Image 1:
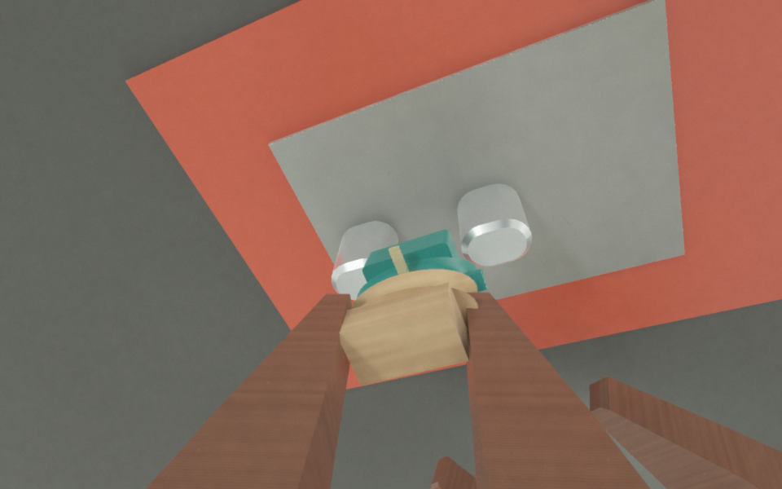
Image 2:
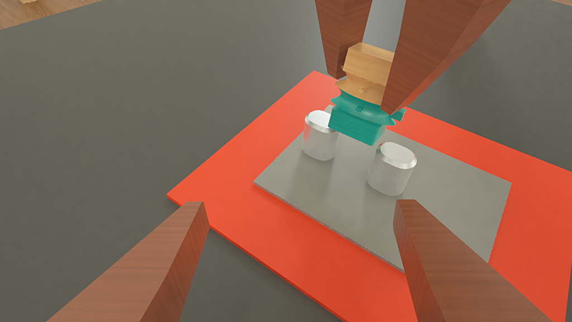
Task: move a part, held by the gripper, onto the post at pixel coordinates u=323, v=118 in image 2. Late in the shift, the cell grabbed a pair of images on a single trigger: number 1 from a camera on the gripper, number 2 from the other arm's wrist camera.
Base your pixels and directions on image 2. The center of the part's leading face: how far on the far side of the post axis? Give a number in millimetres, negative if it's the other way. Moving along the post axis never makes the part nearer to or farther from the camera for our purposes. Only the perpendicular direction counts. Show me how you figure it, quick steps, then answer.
Image 2: leading end at [356, 129], post at [323, 118]
Image 1: leading end at [418, 270], post at [362, 283]
Let g be the gap along the axis, d the offset away from image 2's camera, and s the offset to the right in image 2
s ≈ 20.2 mm
In image 2 it looks -3.3 mm out along the axis: 0.77 g + 0.64 d - 0.04 s = -3.3
In image 1 it looks -7.7 mm out along the axis: 0.63 g - 0.47 d - 0.62 s = -7.7
Solving: g = 2.5 mm, d = -6.9 mm
Answer: -6.9
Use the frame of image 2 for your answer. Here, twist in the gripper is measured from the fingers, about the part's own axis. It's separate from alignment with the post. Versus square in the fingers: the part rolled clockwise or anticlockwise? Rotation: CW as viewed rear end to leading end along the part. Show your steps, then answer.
Across its leading end, its midline runs from [334, 120] to [378, 138]
Square in the fingers, that would run from [338, 117] to [375, 141]
So it's rolled about 18° anticlockwise
Answer: anticlockwise
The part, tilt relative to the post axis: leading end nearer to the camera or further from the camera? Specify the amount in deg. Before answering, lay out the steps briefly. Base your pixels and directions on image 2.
If it were straight, the part would be seen about 50° from end-on
It's seen about 62° from end-on
Its rear end leans 62 - 50 = 12° further from the camera, so its leading end points nearer to the camera
Answer: nearer, 12°
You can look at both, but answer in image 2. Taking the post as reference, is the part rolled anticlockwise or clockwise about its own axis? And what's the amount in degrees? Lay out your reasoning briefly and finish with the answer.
Across its leading end, its midline runs from [334, 120] to [378, 138]
Matched to the post, that would run from [335, 119] to [378, 139]
So it's rolled about 1° anticlockwise
Answer: anticlockwise, 1°
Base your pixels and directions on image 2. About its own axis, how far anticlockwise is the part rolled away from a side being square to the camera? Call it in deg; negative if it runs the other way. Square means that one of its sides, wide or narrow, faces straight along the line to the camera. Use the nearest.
-14
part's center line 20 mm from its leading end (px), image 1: [412, 299]
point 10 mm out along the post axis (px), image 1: [358, 302]
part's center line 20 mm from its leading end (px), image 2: [366, 97]
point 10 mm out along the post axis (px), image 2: [325, 105]
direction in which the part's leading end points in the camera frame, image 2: [-0.14, 0.79, 0.60]
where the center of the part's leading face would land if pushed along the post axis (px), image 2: [355, 132]
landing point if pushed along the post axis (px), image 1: [419, 265]
